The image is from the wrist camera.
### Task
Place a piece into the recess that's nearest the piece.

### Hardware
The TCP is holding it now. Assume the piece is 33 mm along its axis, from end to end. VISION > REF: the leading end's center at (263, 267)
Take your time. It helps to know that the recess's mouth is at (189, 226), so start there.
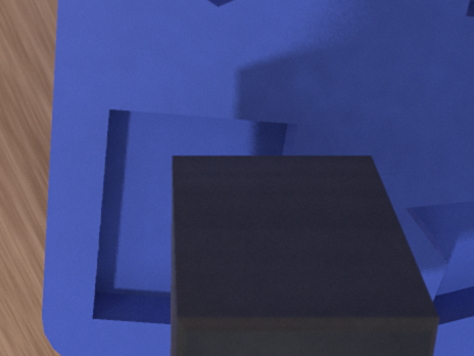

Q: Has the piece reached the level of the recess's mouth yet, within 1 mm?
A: no
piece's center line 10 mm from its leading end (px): (272, 317)
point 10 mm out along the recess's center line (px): (191, 266)

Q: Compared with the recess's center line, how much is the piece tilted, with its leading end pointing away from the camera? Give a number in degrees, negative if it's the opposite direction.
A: 0

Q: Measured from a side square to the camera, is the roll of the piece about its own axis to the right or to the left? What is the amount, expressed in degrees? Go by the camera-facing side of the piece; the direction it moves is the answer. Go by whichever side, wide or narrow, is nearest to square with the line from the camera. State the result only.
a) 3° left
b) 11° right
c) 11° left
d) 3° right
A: b
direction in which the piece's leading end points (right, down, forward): [0.00, -0.38, 0.93]
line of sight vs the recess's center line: 38°
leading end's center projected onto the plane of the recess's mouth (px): (251, 195)

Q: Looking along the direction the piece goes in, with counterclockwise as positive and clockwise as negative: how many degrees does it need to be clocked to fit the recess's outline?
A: -5°

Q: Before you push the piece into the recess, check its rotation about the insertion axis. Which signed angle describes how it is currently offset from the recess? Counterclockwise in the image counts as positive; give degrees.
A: +5°

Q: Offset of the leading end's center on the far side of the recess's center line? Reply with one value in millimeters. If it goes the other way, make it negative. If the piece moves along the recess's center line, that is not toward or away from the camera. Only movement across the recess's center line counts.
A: -5.1

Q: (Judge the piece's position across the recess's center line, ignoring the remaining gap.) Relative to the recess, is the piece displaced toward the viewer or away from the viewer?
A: Toward the viewer

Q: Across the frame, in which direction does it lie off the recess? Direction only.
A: right

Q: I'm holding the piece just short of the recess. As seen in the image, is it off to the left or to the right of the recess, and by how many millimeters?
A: To the right, 11.1 mm
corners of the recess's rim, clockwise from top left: (109, 109), (297, 124), (260, 330), (92, 318)
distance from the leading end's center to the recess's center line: 12.2 mm
